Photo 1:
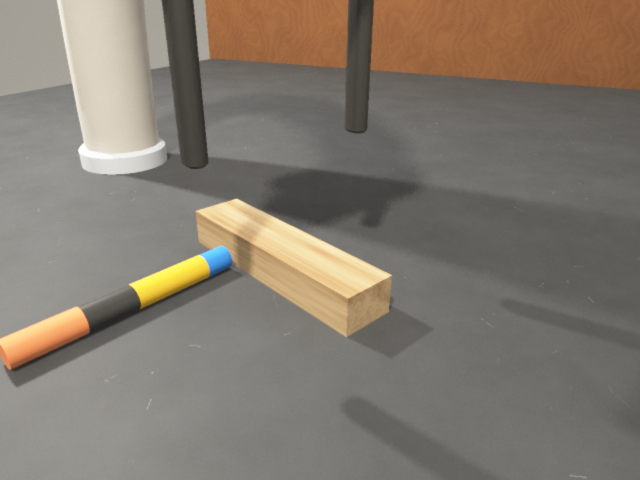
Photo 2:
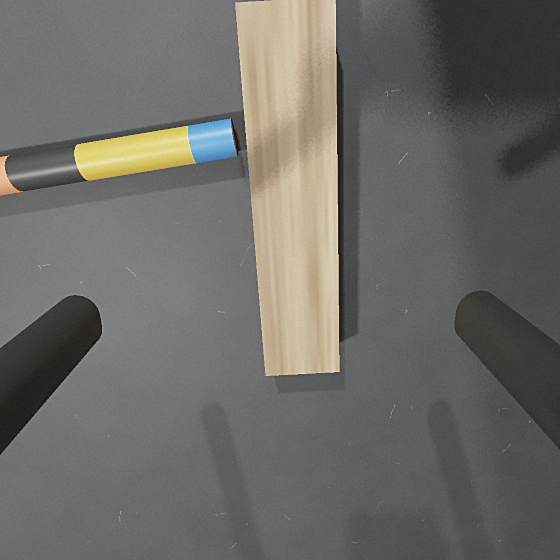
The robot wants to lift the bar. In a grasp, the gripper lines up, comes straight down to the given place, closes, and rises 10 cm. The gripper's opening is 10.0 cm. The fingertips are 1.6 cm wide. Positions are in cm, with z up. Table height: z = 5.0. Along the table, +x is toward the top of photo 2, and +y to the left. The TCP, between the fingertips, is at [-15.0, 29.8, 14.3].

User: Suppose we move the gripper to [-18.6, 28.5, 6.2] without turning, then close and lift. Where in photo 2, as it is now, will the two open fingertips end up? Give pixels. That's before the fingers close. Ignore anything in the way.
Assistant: [203, 313] and [402, 311]

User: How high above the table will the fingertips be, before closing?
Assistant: 1.2 cm

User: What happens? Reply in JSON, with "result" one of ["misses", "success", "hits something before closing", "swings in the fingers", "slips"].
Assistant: {"result": "success"}

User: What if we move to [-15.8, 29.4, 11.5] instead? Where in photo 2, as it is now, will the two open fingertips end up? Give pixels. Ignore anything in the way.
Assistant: [148, 304] and [427, 301]

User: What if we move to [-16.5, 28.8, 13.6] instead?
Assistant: [150, 349] and [466, 345]
